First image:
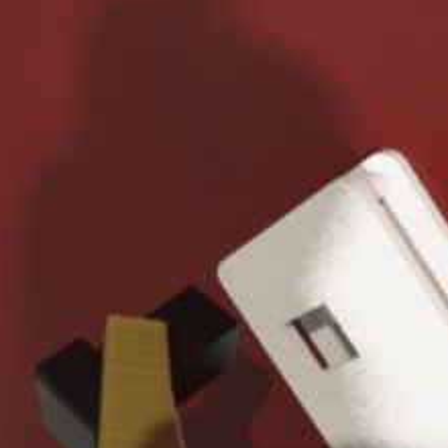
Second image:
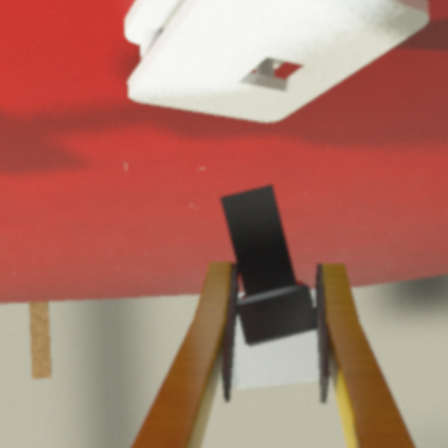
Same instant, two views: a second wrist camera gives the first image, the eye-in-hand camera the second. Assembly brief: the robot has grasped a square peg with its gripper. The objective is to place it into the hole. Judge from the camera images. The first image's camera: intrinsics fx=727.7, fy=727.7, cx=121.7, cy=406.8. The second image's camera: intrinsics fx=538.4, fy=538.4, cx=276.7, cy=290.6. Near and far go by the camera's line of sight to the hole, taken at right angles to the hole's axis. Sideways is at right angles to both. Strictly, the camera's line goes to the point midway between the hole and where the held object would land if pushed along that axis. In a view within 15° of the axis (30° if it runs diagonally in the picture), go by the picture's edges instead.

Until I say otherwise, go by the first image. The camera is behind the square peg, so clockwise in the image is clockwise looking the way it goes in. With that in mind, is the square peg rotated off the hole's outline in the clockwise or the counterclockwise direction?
It's rotated off in the counterclockwise direction.

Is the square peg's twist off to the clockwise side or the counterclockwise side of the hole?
counterclockwise

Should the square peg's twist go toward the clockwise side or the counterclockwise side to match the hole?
clockwise

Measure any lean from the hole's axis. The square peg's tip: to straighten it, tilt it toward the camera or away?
Away, by 12°.

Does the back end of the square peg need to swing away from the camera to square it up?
No

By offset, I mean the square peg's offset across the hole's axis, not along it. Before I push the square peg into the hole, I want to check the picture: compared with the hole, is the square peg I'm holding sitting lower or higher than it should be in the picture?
higher

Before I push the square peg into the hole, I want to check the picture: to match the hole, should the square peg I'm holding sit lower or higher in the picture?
lower
